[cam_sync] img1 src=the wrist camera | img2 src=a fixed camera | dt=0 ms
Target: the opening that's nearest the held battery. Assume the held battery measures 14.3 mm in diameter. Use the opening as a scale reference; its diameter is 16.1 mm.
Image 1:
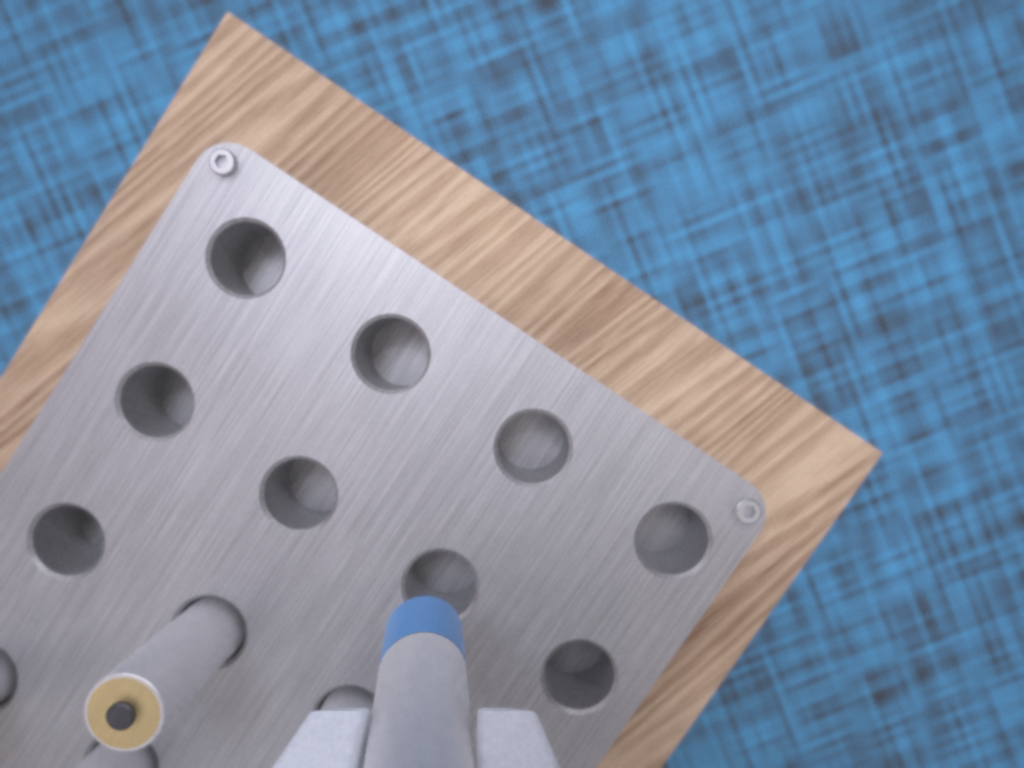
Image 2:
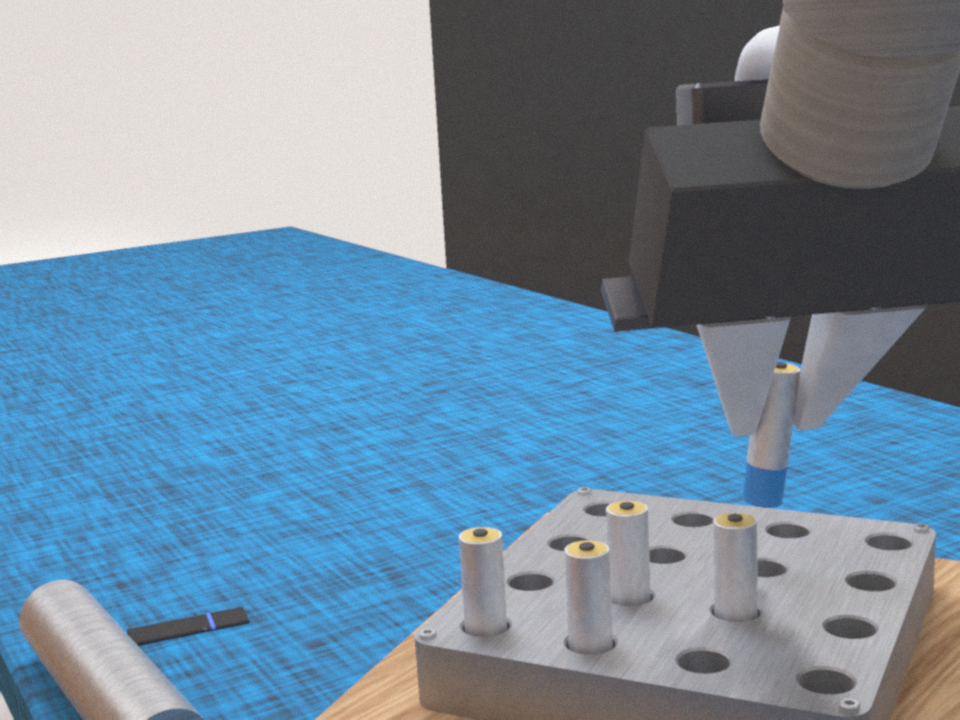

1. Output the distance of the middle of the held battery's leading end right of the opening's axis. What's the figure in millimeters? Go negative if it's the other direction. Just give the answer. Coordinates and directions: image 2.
0
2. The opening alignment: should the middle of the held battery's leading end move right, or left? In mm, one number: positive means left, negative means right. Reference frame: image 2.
0
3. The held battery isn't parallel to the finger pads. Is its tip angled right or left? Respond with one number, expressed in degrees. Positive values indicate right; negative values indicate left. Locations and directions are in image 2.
-7
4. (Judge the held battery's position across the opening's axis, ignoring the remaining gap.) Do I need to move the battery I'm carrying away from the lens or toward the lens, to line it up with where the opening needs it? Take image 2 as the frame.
I need to move it toward the lens.
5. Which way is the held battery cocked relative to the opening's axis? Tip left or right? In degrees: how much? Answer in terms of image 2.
left, 7°
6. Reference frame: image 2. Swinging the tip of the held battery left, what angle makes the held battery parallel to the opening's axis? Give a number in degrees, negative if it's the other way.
-7
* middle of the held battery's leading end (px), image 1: (424, 632)
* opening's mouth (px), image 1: (440, 586)
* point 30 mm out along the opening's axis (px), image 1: (421, 648)
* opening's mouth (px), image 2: (763, 567)
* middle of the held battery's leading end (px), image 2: (762, 501)
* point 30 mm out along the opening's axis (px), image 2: (763, 488)
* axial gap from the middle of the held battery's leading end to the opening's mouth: 25 mm
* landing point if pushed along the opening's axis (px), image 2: (762, 566)
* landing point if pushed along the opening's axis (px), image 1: (439, 583)
